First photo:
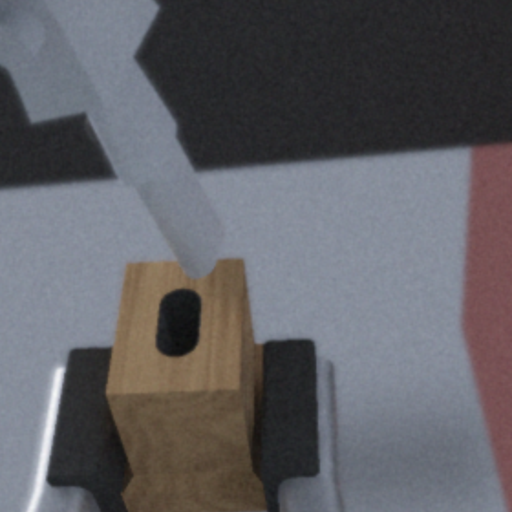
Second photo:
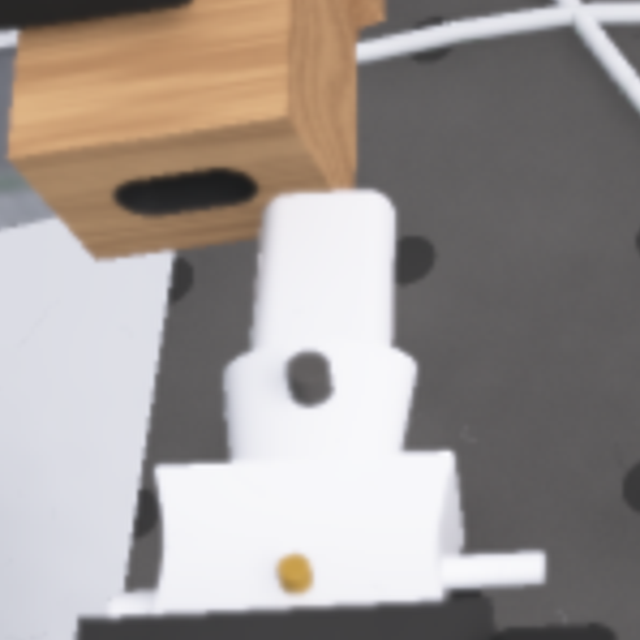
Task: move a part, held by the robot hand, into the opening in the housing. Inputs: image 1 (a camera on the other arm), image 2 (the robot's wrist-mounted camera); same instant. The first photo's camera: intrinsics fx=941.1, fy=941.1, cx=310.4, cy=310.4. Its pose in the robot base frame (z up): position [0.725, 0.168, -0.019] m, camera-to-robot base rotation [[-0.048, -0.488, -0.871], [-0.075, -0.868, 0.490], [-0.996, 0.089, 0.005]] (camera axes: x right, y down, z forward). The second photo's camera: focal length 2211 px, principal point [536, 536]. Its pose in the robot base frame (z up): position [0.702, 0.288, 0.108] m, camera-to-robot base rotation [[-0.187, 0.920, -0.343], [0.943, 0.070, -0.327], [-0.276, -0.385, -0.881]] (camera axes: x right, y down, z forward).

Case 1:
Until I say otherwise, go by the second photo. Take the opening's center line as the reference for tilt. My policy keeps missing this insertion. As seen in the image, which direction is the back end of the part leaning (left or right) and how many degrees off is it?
Left, 2 degrees

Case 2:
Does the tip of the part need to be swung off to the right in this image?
No.

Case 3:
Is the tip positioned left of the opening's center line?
No

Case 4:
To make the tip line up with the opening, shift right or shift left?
Left

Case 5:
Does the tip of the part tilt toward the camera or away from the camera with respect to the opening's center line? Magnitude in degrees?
Away, 18°

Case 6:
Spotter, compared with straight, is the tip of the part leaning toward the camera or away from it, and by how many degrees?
Away from the camera, 18°

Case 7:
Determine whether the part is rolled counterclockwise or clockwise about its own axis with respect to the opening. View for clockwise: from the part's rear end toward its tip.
Clockwise

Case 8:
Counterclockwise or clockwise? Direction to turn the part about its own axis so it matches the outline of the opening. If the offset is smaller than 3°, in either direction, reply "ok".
Counterclockwise
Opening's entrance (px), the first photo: [179, 321]
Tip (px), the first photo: [206, 252]
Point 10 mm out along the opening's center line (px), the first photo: [164, 256]
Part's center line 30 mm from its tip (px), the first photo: [72, 18]
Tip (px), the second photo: [328, 212]
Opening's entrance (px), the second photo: [185, 192]
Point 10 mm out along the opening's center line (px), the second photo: [179, 329]
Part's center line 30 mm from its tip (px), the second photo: [308, 570]
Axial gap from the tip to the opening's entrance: 1 mm
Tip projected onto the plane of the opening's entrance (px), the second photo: [329, 194]
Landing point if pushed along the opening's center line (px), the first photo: [207, 261]
